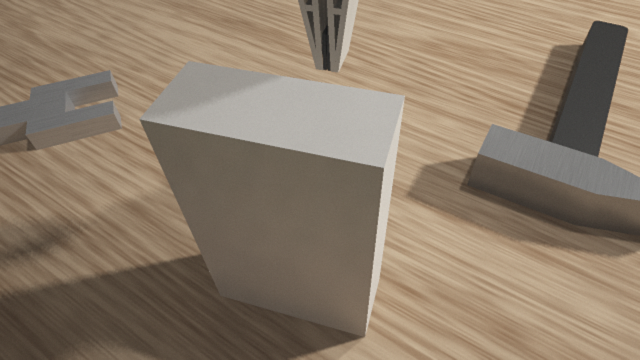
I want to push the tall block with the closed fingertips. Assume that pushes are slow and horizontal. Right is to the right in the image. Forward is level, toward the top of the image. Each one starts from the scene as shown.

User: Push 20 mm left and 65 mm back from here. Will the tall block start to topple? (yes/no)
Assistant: yes

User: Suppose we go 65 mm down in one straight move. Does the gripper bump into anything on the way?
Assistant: No.

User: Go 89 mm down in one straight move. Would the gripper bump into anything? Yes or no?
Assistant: Yes
